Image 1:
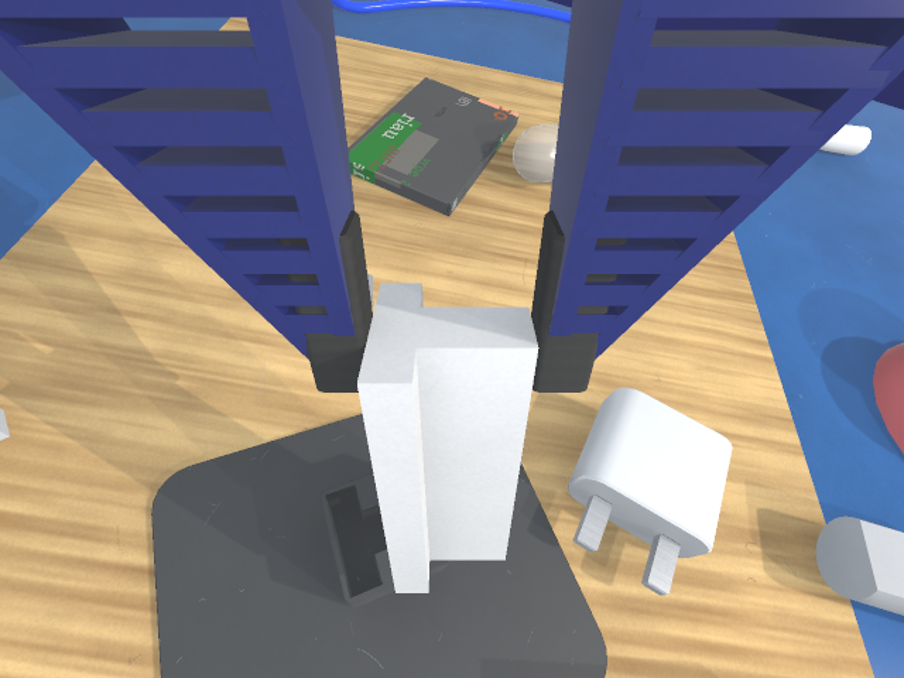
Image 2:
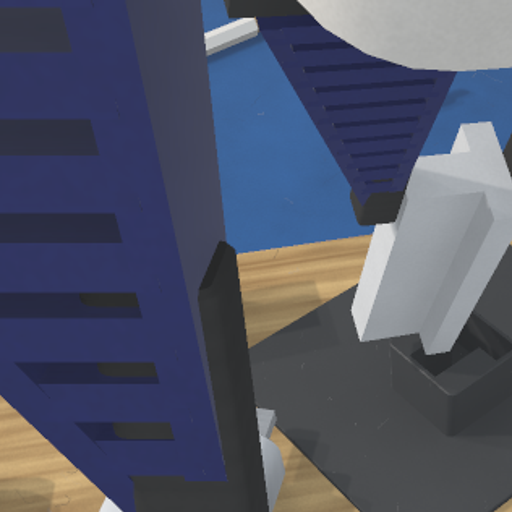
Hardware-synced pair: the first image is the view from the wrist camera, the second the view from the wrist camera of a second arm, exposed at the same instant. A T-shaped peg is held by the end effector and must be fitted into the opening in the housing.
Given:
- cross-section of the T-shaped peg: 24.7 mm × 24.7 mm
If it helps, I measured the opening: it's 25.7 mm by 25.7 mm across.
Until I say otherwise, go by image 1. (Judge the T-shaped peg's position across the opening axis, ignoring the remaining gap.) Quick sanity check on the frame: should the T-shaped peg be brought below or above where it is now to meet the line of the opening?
Above

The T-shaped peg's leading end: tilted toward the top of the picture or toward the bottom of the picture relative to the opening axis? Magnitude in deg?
Down, 18.6 degrees

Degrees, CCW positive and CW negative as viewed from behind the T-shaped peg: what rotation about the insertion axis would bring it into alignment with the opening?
23.1°

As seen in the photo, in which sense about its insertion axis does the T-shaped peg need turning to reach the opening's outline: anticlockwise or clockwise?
anticlockwise

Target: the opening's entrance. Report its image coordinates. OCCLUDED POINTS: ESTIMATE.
(385, 525)

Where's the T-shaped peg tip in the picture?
(452, 538)

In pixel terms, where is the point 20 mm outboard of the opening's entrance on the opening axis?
(386, 508)

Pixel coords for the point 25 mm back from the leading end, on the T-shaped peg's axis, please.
(452, 477)

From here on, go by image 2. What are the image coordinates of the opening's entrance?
(454, 344)

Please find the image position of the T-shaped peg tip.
(397, 319)

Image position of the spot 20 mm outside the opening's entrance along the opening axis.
(456, 293)

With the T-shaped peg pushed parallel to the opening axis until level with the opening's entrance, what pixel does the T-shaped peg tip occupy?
(398, 346)

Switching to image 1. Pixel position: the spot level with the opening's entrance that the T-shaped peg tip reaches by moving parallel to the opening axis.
(446, 545)
